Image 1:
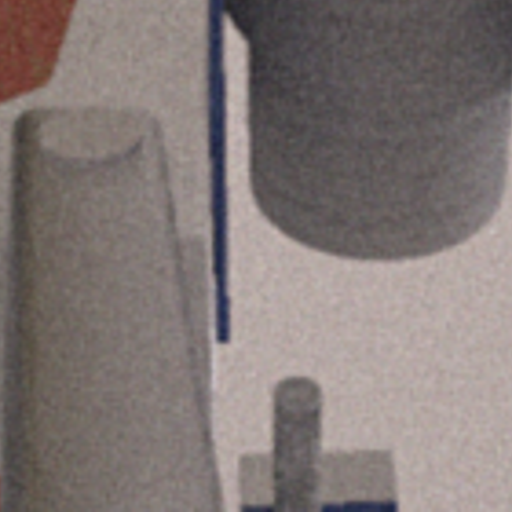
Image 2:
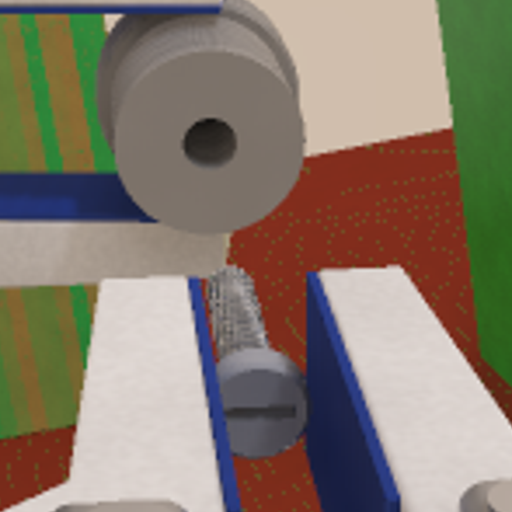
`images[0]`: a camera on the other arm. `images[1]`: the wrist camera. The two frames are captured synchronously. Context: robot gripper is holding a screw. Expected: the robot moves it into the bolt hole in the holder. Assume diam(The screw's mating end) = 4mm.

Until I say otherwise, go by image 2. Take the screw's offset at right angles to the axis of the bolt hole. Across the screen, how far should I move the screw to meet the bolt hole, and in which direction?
1 mm to the right
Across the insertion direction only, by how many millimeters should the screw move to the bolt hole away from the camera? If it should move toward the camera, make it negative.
-5 mm
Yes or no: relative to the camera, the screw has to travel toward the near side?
Yes
